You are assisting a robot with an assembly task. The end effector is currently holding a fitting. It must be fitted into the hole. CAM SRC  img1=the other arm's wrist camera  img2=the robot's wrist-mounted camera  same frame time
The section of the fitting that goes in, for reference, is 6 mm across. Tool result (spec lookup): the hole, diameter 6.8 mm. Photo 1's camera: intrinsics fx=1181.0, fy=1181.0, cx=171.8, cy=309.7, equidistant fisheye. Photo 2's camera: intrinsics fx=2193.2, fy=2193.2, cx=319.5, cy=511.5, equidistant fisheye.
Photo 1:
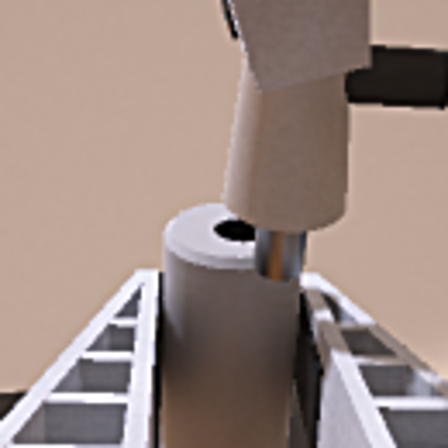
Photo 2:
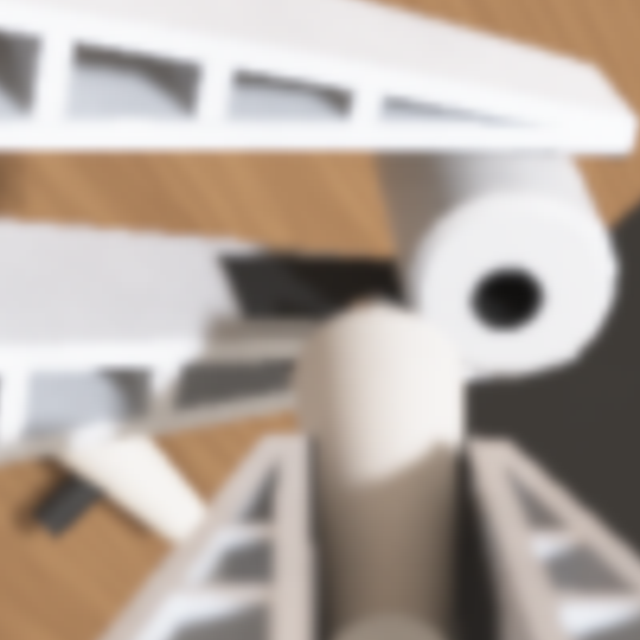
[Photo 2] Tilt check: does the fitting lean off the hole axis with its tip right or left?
right
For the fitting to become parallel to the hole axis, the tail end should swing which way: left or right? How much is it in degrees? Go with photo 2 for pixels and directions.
5 degrees right
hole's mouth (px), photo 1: [241, 230]
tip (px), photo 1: [278, 267]
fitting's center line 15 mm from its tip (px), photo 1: [289, 152]
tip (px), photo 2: [374, 326]
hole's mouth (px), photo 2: [507, 299]
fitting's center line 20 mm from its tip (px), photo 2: [380, 456]
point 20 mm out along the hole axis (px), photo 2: [548, 425]
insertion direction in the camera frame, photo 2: [-0.09, -0.57, 0.81]
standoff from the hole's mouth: 0.0006 m
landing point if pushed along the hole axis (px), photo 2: [374, 323]
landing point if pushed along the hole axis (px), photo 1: [277, 271]
